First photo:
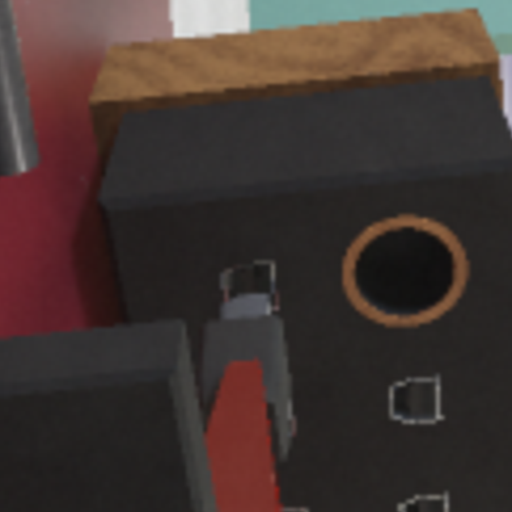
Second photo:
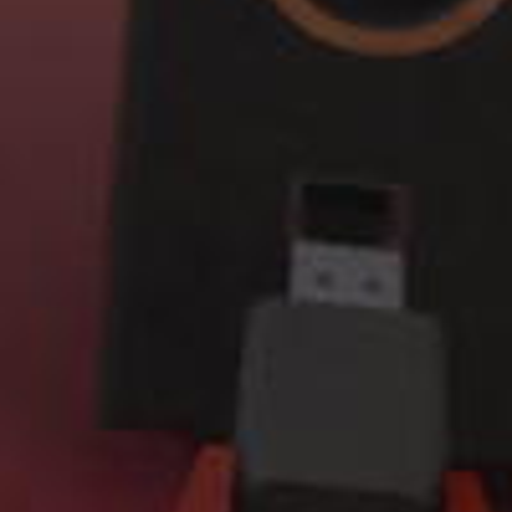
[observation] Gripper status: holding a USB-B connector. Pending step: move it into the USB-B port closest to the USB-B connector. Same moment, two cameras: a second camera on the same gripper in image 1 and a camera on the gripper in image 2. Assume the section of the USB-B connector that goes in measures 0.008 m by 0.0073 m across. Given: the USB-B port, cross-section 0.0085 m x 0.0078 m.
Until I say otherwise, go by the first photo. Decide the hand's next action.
It's lined up and straight, so guide it straight in.
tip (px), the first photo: (248, 315)
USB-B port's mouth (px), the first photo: (249, 288)
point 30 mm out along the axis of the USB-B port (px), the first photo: (244, 388)
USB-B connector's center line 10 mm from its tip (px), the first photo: (246, 348)
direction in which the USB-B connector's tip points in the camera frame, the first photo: [-0.05, -0.45, 0.89]
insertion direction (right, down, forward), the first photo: [-0.05, -0.45, 0.89]
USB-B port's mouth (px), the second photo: (346, 228)
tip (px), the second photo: (343, 286)
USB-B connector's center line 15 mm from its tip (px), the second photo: (339, 394)
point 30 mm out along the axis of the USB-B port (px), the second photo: (339, 440)
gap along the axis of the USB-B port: 9 mm
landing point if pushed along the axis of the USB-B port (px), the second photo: (345, 227)
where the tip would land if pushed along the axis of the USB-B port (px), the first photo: (249, 288)
